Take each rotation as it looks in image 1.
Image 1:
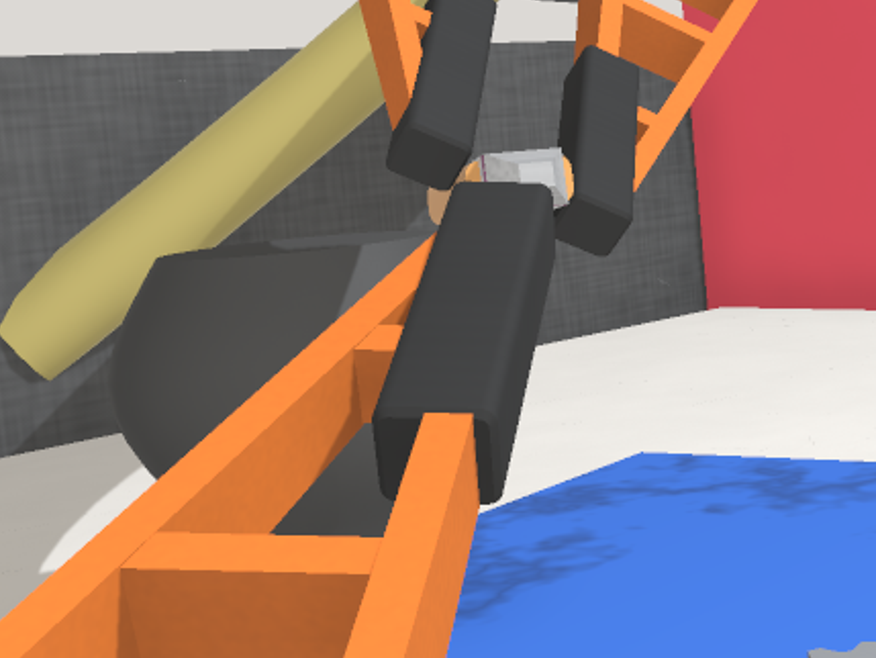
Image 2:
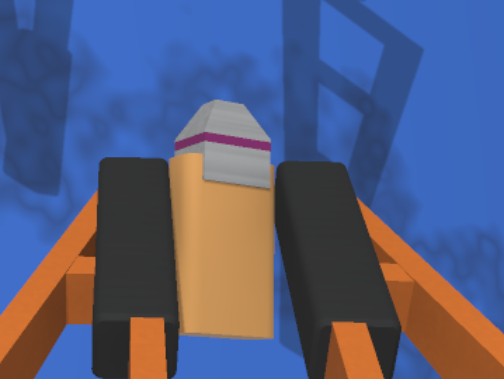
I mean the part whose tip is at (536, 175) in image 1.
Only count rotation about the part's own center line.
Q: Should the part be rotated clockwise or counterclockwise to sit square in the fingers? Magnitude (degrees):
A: clockwise, 28°

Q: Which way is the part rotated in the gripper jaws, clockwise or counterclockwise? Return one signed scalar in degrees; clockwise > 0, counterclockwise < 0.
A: -28
